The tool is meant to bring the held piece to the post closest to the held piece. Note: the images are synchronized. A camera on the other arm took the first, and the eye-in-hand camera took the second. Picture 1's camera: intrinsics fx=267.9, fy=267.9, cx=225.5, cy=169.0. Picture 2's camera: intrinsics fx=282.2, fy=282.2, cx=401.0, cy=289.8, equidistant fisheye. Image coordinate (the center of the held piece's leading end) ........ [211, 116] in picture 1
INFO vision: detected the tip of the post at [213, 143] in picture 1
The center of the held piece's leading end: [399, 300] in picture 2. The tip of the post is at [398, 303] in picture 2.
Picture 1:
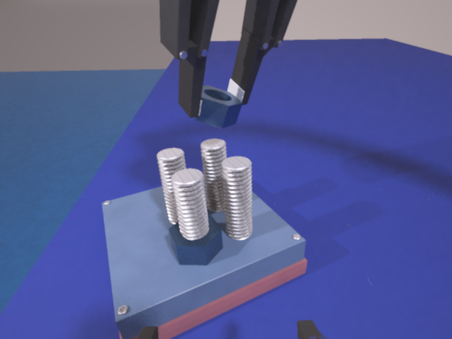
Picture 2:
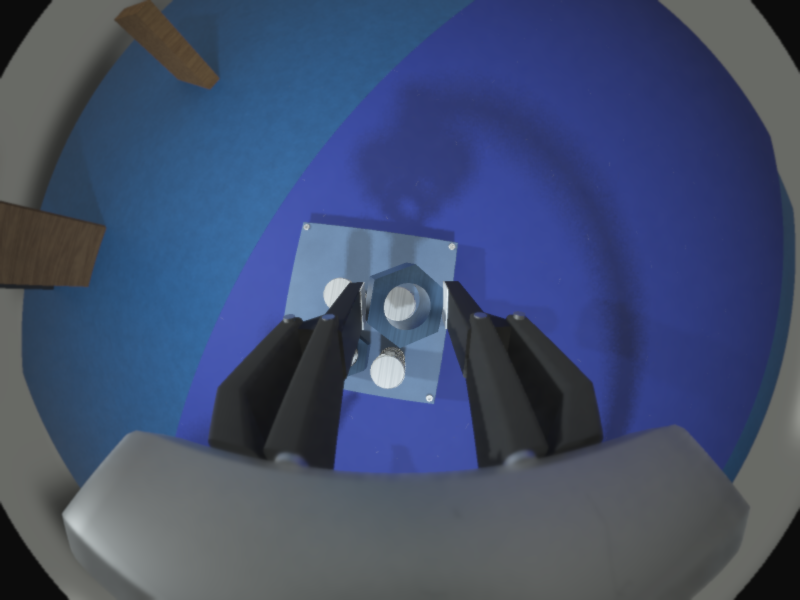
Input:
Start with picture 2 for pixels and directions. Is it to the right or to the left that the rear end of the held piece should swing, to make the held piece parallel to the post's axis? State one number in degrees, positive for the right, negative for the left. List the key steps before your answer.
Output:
Leading end at [399, 300]
20 mm back along its center line: [407, 306]
If it were straight, that would be at [398, 296]
The difference has a component of 9.2 px to the right
At about 1.96 px/mm, that's 9.2 / 1.96 = 4.7 mm
Its rear end leans asin(4.7 / 20) = 14° that way, so its leading end points to the left
=> -14
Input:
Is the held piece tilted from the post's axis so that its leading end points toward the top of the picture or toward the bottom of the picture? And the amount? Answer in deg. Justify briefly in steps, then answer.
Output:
Leading end at [399, 300]
20 mm back along its center line: [407, 306]
If it were straight, that would be at [398, 296]
The difference has a component of 9.8 px toward the bottom of the picture
At about 1.96 px/mm, that's 9.8 / 1.96 = 5.0 mm
Its rear end leans asin(5.0 / 20) = 14° that way, so its leading end points toward the top of the picture
=> up, 14°
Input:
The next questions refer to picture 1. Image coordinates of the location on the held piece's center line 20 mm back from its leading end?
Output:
[217, 95]
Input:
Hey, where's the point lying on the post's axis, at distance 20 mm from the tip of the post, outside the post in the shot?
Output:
[211, 122]
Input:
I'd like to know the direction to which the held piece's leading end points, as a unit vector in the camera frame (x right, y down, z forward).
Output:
[-0.28, 0.81, 0.51]
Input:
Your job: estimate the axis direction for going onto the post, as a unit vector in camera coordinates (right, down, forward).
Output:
[0.06, 0.88, 0.47]
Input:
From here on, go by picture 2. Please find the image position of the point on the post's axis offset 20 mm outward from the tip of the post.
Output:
[397, 301]
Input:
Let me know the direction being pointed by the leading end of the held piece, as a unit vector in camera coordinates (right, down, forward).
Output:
[-0.22, -0.13, 0.97]
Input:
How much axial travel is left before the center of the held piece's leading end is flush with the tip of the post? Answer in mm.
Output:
24.8 mm
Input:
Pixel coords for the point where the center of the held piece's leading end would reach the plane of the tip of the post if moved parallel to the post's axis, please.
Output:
[399, 303]
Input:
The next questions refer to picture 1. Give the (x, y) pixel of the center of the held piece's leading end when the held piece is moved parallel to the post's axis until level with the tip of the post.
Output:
[213, 142]
